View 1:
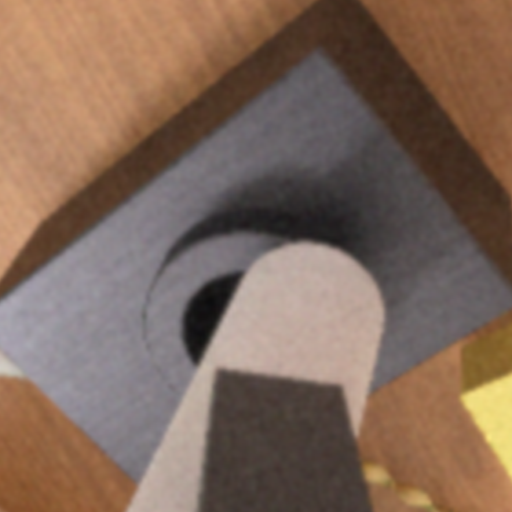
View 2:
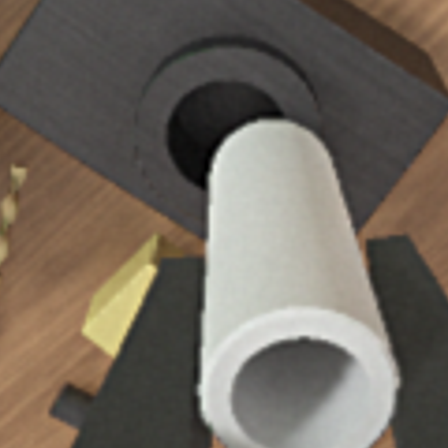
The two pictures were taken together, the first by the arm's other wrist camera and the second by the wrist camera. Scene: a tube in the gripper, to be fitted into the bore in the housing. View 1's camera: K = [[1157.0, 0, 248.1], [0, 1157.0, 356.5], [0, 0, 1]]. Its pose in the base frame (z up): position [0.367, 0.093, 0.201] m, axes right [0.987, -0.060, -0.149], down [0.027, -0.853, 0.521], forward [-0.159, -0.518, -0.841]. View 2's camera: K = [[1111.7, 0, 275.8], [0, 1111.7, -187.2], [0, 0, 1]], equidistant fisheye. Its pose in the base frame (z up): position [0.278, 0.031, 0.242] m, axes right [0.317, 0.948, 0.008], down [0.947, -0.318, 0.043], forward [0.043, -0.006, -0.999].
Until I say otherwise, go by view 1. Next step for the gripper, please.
Tilt the tube's rear end 4° right and 2° away from the camera, pivoting on its tip. Move the tube 7.6 mm left and 7.7 mm away from the camera. Then guide it straight in.
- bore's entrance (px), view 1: (252, 335)
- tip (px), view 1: (309, 312)
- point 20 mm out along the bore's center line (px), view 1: (231, 407)
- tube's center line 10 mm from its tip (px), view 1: (298, 343)
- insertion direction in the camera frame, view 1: [0.15, -0.52, 0.84]
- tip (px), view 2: (272, 178)
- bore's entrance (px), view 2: (227, 138)
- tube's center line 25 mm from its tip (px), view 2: (278, 224)
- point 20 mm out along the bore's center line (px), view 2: (223, 177)
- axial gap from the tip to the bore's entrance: 2.0 mm
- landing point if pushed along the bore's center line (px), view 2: (272, 174)
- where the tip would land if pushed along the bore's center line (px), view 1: (311, 305)
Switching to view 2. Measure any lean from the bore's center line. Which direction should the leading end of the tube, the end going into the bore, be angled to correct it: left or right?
right
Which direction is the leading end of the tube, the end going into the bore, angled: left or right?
left
